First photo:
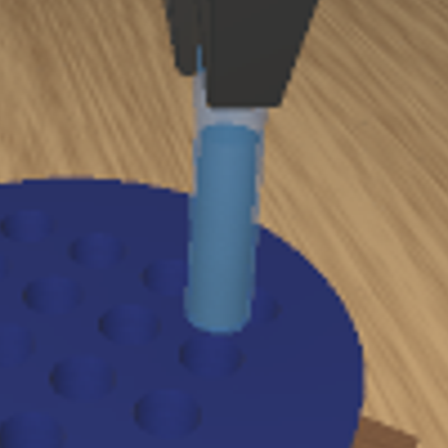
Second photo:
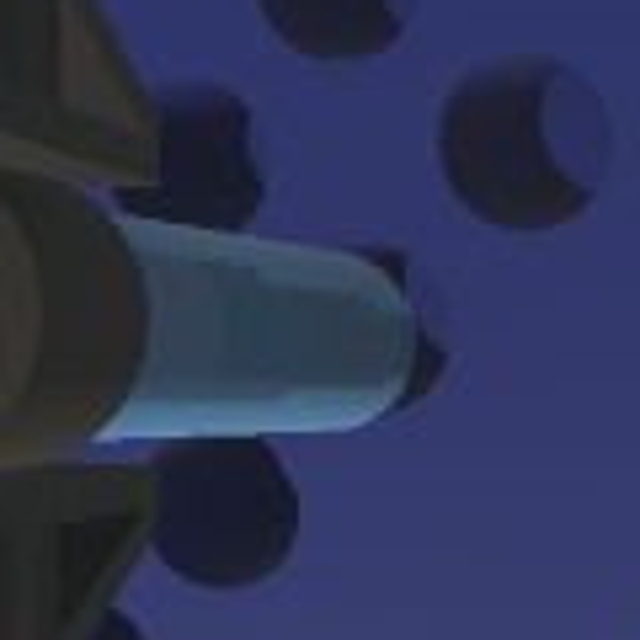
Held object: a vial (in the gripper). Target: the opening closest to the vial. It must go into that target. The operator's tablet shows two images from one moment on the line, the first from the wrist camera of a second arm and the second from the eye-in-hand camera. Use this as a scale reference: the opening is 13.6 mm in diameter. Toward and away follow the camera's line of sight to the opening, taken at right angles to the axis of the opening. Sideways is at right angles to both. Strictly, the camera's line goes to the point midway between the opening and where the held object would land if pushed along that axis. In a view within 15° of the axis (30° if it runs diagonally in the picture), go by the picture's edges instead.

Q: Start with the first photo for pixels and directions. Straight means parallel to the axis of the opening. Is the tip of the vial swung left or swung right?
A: It's swung right.

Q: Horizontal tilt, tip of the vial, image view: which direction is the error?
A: Right

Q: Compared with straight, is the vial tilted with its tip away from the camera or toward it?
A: It's tilted with its tip toward the camera.

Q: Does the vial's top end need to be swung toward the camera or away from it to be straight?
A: The top end needs to be swung toward the camera.

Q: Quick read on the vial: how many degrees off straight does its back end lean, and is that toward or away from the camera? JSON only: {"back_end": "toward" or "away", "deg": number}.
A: {"back_end": "away", "deg": 9}
